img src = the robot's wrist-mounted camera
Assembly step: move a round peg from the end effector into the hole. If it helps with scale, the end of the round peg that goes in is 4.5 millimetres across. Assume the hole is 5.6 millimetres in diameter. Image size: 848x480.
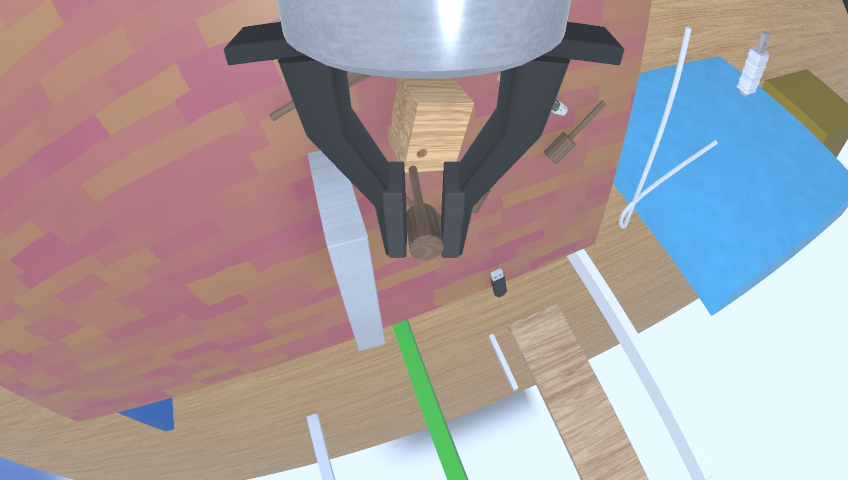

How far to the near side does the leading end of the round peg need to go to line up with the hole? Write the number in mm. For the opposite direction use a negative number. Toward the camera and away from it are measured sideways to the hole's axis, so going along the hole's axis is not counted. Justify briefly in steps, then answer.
Leading end at [412, 169], hole at [422, 153]
Gap along the axis ≈ 11.6 mm
Pushed straight in, it lands at [406, 155]
Its miss has a component of 5.8 px to the near side
Scale that way ≈ 1.39 px/mm
Offset = 5.8 / 1.39 = 4.2 mm
Final answer: -4.2
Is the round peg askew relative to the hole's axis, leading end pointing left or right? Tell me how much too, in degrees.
right, 8°
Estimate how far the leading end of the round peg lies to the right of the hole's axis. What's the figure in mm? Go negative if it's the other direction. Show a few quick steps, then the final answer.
Leading end at [412, 169], hole at [422, 153]
Gap along the axis ≈ 11.6 mm
Pushed straight in, it lands at [406, 155]
Its miss has a component of 15.1 px left
Scale that way ≈ 1.88 px/mm
Offset = 15.1 / 1.88 = 8.0 mm
Final answer: -8.0
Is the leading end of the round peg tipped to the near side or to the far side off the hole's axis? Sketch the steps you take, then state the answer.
If it were straight, the round peg would be seen about 44° from end-on
It's seen about 32° from end-on
Its tail end leans 44 - 32 = 12° to the near side, so its leading end points to the far side
Final answer: far side
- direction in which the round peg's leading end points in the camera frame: [-0.12, -0.67, 0.74]
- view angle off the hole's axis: 43°
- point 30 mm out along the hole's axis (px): [442, 190]
